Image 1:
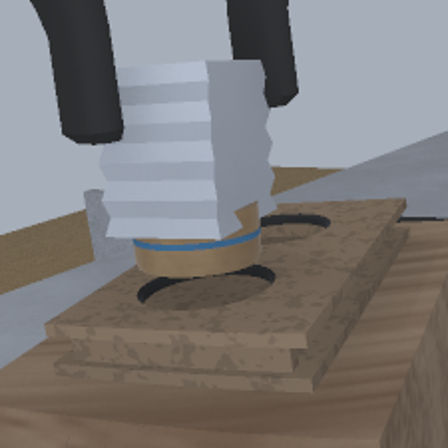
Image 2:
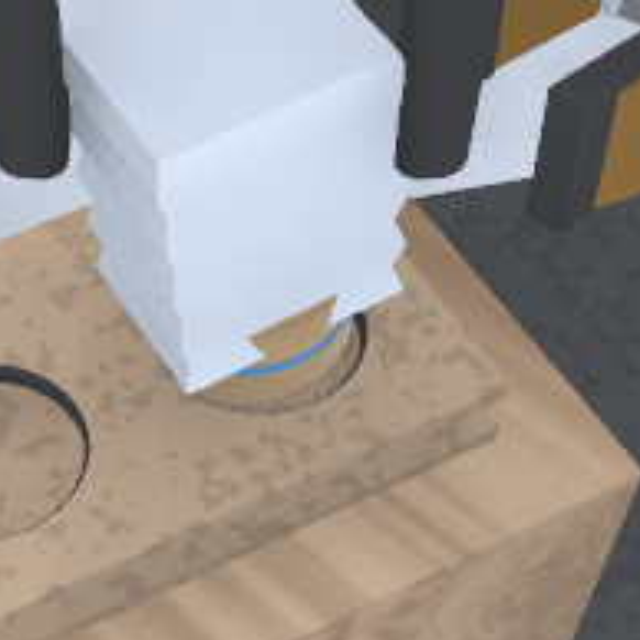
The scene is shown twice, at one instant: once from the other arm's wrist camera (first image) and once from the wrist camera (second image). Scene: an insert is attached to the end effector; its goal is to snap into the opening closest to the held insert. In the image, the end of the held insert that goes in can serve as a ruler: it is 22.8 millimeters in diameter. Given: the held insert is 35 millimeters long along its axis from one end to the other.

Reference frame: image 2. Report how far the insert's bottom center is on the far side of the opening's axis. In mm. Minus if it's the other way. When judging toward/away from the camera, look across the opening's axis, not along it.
-2.8
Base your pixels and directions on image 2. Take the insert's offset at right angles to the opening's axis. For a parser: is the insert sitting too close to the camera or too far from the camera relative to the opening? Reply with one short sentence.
It is too close to the camera.
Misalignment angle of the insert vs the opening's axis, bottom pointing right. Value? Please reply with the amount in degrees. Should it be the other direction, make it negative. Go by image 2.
5
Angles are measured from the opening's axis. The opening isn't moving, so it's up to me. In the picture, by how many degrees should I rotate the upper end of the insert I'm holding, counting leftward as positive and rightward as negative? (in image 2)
-5°
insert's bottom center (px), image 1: (199, 261)
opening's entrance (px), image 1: (206, 284)
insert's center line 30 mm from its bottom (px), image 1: (185, 94)
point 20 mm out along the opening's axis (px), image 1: (189, 174)
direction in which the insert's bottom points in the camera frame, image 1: [0.06, 0.99, 0.09]
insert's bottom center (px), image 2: (251, 325)
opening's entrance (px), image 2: (260, 329)
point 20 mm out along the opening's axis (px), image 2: (264, 189)
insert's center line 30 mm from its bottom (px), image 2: (231, 94)
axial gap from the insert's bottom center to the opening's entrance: 3.5 mm
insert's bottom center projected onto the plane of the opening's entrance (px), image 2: (251, 347)
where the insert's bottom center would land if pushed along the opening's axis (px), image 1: (202, 280)
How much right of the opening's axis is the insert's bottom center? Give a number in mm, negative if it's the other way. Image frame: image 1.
-0.6
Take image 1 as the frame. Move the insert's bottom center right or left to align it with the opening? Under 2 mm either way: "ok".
ok
